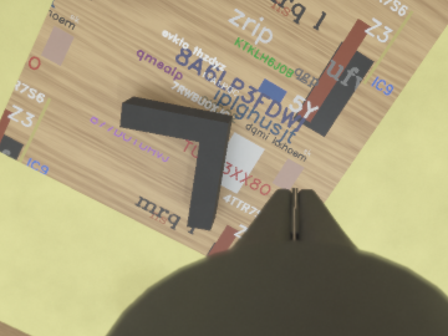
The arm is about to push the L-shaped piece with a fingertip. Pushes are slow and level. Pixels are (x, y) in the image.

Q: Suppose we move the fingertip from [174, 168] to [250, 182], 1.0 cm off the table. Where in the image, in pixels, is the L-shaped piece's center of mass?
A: [192, 151]

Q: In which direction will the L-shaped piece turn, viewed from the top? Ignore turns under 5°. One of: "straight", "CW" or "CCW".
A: CCW
